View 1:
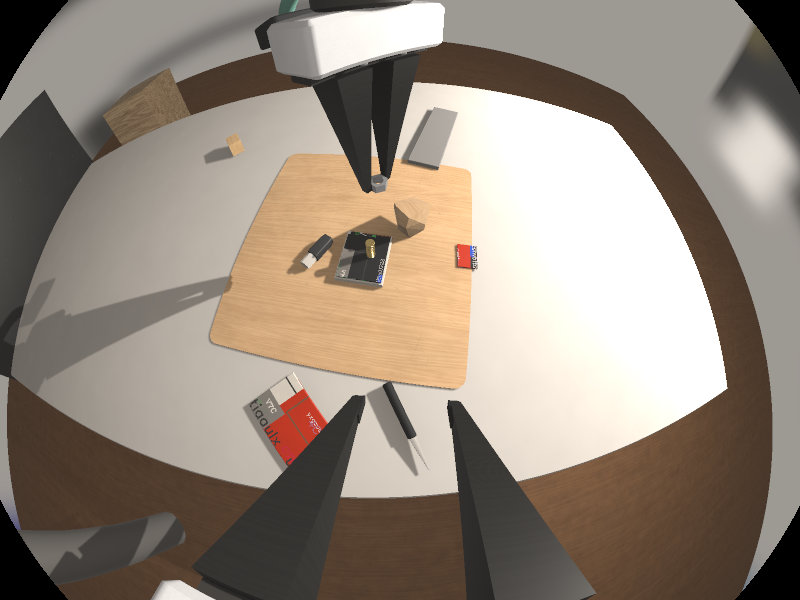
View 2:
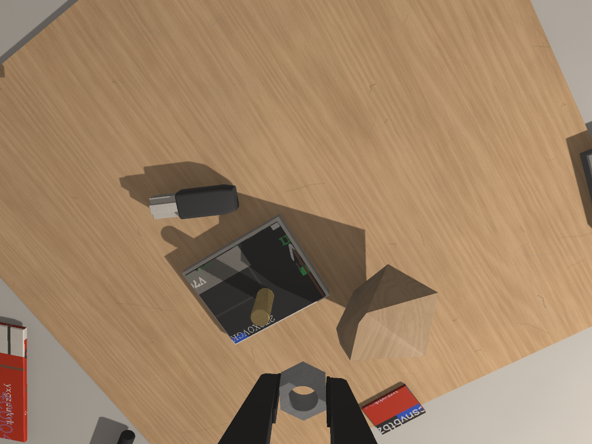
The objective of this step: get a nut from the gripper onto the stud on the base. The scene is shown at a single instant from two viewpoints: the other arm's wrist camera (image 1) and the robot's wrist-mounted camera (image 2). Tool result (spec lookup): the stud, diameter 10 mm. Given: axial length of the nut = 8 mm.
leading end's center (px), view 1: [378, 186]
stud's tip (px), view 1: [369, 242]
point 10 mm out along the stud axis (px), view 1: [369, 236]
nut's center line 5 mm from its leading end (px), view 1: [377, 183]
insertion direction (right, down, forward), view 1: [-0.04, 0.39, 0.92]
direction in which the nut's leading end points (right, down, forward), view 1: [-0.04, 0.39, 0.92]
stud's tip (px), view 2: [259, 318]
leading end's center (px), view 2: [303, 382]
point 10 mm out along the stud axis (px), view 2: [257, 328]
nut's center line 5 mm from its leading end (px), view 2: [303, 391]
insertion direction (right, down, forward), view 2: [0.05, -0.30, 0.95]
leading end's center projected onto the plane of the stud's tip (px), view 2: [307, 304]
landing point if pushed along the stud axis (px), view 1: [379, 224]
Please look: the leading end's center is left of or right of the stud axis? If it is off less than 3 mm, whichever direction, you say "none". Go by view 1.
right
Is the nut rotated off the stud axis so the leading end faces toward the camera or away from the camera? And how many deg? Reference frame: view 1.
toward, 1 deg
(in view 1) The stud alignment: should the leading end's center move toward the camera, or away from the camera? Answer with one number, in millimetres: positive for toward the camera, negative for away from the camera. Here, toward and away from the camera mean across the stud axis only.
23
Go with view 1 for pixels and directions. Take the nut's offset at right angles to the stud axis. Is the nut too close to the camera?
No.
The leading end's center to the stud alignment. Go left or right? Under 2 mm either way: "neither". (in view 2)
left
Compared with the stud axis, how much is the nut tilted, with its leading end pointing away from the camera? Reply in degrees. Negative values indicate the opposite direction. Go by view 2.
1
